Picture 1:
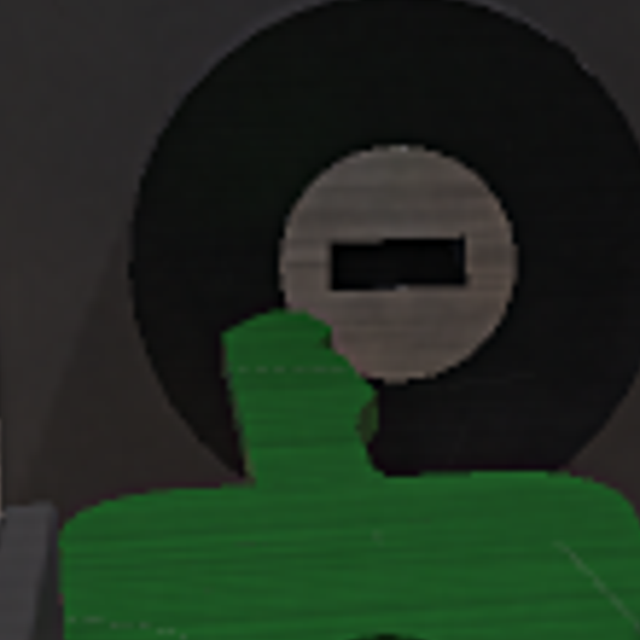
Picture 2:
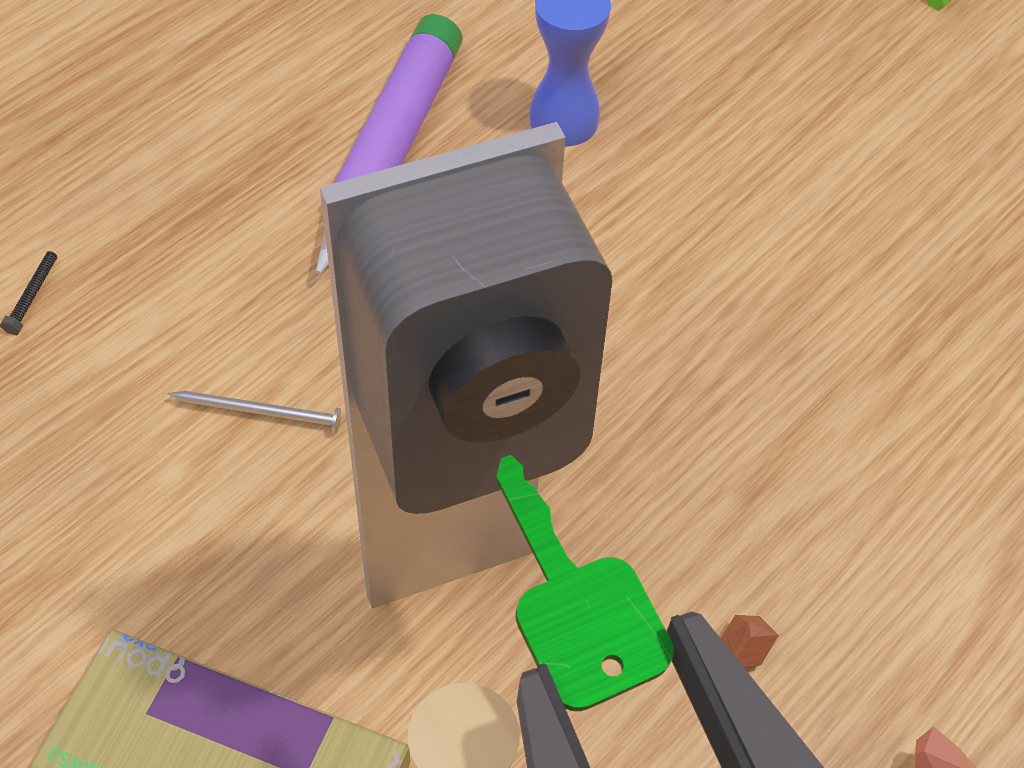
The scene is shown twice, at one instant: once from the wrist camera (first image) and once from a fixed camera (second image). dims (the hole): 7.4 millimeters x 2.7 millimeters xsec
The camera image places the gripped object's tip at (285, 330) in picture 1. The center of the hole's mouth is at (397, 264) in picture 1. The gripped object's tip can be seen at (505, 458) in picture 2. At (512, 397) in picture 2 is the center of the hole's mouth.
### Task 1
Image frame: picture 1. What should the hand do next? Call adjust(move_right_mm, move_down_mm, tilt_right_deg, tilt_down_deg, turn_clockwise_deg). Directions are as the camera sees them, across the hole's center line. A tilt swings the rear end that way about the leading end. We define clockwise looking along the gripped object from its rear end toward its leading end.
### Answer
adjust(6.2, -1.5, -4, -8, 0)
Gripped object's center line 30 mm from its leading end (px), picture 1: (345, 546)
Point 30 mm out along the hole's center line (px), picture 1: (425, 367)
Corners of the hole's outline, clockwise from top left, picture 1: (328, 241), (465, 236), (467, 286), (329, 292)
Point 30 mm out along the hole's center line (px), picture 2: (572, 522)
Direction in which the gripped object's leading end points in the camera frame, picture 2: [-0.43, -0.82, 0.38]
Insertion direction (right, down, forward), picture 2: [-0.37, -0.77, 0.51]
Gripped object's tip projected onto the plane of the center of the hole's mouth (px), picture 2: (483, 410)
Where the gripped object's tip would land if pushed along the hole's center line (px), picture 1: (283, 292)
